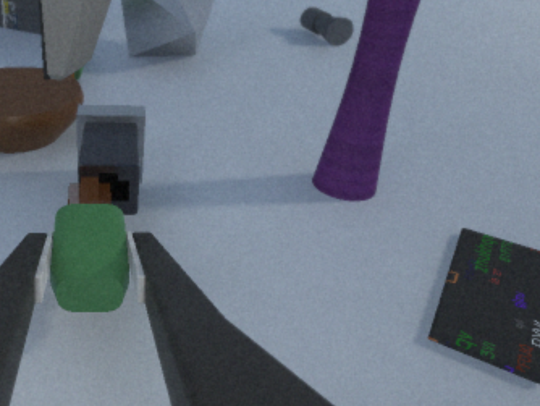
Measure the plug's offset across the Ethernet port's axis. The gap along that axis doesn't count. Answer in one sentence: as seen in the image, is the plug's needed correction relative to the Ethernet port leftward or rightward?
Its needed correction is rightward.
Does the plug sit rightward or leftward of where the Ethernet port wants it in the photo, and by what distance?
Leftward, 5 mm
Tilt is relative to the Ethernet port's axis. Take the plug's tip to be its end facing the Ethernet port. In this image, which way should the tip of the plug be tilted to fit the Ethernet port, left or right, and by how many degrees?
Right, 3 degrees
